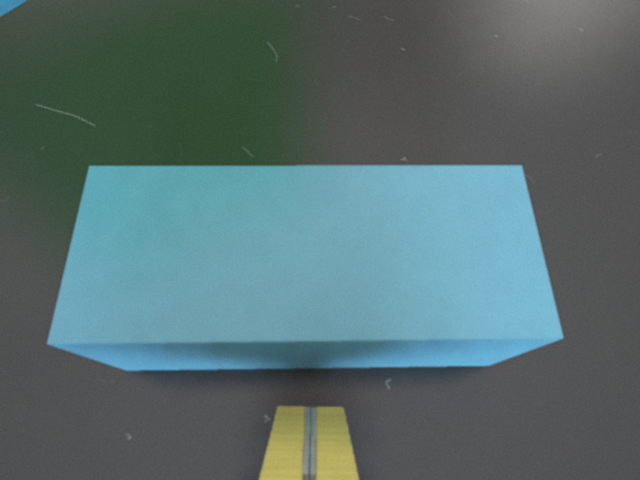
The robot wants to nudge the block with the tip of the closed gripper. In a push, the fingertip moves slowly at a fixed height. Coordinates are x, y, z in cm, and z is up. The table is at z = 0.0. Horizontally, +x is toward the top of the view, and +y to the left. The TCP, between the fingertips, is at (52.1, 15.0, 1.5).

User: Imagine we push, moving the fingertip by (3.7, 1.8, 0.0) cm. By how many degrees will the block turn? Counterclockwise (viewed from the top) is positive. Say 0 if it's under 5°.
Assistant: -21

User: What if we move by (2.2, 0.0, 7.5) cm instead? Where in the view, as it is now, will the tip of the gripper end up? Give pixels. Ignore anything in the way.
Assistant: (311, 258)
